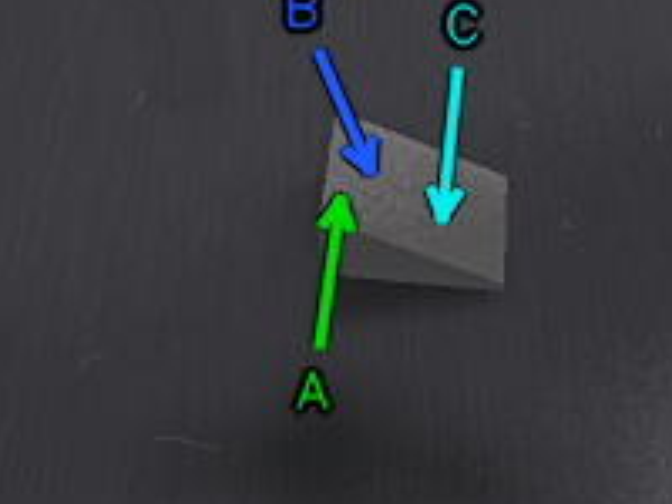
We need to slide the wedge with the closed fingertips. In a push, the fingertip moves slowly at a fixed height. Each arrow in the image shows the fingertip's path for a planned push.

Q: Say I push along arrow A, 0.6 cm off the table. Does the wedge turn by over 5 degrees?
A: Yes.
